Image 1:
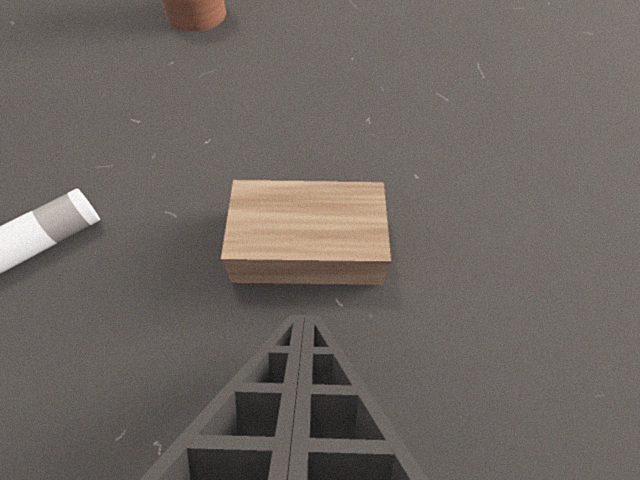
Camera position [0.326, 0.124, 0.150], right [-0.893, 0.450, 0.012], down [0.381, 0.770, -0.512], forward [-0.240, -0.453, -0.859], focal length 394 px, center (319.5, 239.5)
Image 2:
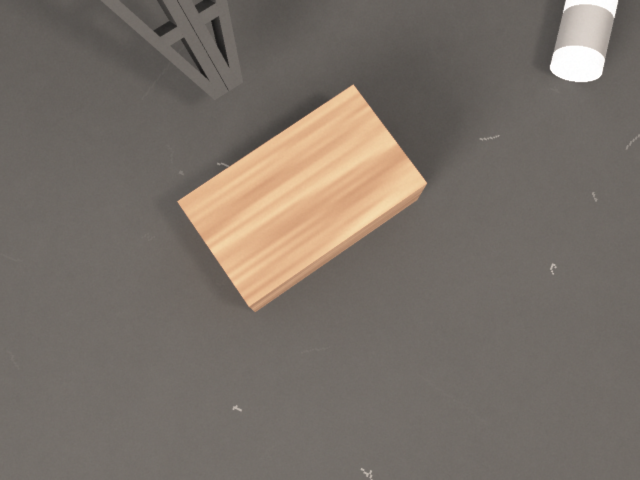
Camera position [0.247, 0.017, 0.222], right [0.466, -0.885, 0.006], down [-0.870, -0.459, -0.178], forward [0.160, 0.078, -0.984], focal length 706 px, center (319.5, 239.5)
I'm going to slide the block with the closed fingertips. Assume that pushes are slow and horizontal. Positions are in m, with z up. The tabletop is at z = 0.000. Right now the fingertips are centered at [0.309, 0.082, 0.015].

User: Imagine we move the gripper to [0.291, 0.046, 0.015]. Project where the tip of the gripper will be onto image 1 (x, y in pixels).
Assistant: [306, 230]

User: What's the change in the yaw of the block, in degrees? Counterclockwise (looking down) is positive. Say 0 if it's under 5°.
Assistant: 0

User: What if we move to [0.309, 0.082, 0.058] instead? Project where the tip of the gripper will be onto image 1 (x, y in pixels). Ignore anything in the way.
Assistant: [301, 274]

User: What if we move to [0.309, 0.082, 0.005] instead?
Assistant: [305, 335]

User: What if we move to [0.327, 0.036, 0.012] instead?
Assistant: [215, 249]
